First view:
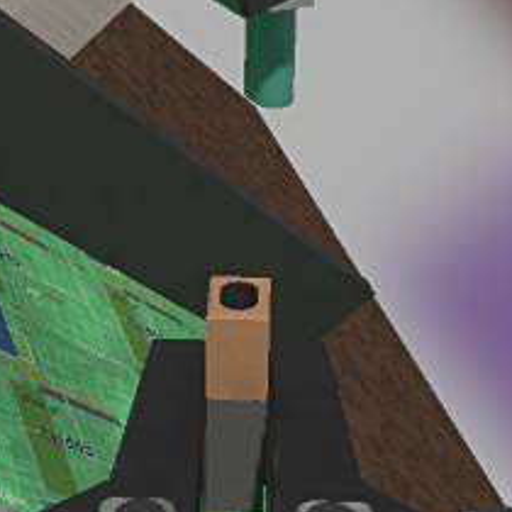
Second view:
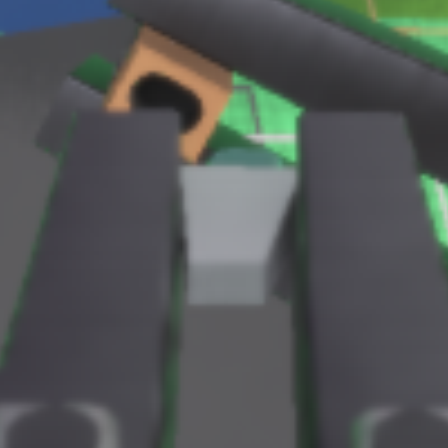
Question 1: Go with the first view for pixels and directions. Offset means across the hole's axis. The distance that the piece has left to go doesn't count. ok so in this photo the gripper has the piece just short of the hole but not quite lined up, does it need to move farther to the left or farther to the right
farther to the left
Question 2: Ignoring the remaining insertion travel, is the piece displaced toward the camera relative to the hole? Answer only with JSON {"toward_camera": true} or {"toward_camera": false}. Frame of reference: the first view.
{"toward_camera": true}
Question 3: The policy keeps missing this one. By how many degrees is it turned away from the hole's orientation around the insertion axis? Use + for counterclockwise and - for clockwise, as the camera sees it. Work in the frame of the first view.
28.1°
